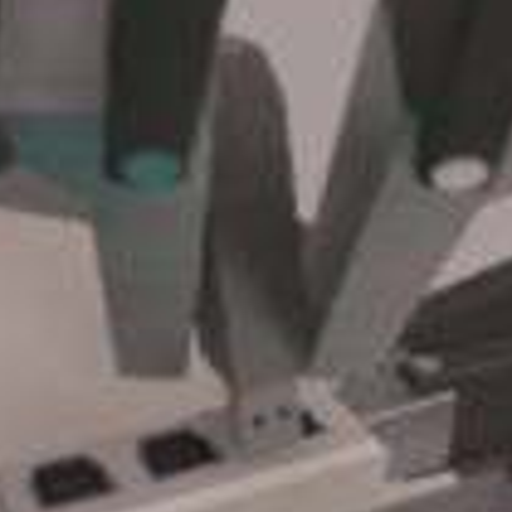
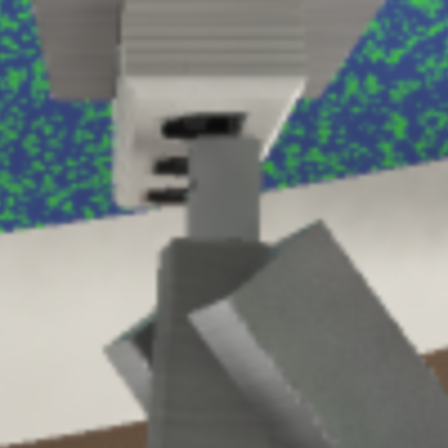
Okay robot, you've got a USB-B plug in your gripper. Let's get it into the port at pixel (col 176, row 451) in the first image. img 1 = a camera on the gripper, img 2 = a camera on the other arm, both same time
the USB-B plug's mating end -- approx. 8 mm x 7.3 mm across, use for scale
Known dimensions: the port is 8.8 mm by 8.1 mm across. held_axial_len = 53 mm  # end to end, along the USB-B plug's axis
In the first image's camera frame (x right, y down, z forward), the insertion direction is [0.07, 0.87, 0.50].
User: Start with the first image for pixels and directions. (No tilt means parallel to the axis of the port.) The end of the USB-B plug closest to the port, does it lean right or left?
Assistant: It leans right.

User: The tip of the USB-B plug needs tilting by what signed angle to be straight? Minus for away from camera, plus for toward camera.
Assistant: -2°

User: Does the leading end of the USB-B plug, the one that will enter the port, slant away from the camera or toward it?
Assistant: toward

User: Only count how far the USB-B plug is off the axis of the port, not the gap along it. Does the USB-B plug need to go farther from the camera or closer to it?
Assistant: Closer to the camera, by 1.5 mm.

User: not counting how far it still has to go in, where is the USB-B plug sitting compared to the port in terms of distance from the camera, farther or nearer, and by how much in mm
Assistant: farther, 1.5 mm
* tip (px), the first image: [263, 440]
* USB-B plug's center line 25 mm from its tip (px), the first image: [243, 270]
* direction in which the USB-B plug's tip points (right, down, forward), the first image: [0.17, 0.87, 0.46]
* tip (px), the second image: [224, 143]
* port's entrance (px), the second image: [186, 165]
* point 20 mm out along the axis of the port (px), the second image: [190, 324]
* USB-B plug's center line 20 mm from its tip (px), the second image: [216, 317]
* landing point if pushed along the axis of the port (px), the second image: [223, 138]
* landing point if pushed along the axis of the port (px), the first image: [263, 444]
